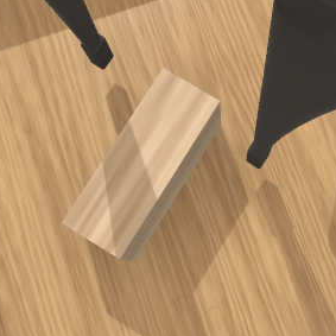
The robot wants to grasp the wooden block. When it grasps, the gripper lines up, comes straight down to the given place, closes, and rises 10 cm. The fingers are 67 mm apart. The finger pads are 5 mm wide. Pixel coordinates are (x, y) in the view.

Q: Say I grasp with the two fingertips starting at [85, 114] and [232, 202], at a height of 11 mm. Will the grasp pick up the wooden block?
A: Yes.
